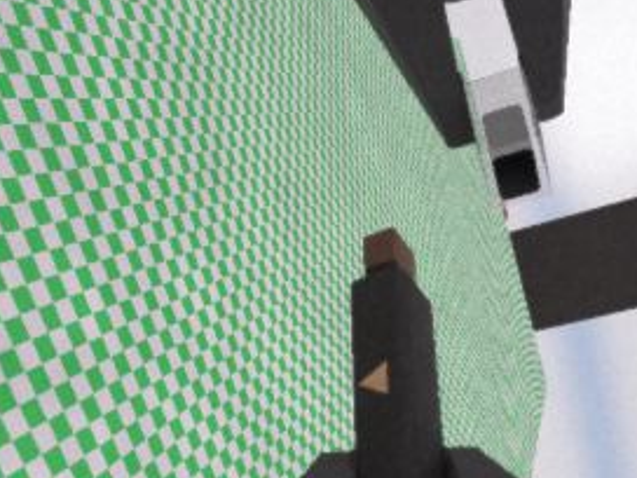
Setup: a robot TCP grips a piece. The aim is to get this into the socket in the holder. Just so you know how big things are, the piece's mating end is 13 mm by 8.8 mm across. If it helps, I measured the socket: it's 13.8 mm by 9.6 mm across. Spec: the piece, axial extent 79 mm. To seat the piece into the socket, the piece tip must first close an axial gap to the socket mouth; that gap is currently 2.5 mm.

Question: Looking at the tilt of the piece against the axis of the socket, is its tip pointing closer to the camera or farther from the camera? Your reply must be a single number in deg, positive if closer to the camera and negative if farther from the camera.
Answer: 5
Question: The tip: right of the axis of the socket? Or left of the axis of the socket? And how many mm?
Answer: 32 mm left
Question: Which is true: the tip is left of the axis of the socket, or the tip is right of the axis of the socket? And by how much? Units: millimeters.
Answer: 32 mm left
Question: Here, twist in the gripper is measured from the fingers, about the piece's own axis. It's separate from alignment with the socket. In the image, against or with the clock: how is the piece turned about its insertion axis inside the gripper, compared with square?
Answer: against the clock
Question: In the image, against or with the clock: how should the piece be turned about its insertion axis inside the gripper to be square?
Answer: with the clock
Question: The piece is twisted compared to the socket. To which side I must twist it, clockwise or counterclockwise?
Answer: Clockwise
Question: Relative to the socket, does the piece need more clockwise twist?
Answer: Yes.
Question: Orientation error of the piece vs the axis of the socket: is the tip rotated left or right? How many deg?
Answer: 3° right
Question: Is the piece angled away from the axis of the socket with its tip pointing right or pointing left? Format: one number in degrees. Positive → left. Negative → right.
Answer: -3
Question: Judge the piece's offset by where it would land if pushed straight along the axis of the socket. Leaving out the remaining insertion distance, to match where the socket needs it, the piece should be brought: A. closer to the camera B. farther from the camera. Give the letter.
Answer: A
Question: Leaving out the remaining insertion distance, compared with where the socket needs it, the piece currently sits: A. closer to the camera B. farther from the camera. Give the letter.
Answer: B
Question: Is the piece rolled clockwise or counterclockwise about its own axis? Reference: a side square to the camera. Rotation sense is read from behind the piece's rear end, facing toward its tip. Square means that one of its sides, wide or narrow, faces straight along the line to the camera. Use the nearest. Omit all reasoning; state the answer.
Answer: Counterclockwise
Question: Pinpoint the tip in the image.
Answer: (388, 245)
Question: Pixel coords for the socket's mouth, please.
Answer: (516, 175)
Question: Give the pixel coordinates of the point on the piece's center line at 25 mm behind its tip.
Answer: (393, 333)
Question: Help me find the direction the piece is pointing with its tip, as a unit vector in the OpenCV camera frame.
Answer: [-0.05, -0.90, 0.44]
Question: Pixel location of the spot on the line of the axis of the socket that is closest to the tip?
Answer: (518, 182)
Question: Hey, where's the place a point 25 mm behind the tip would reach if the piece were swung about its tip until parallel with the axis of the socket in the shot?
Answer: (398, 327)
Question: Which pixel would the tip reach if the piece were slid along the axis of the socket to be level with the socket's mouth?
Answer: (387, 238)
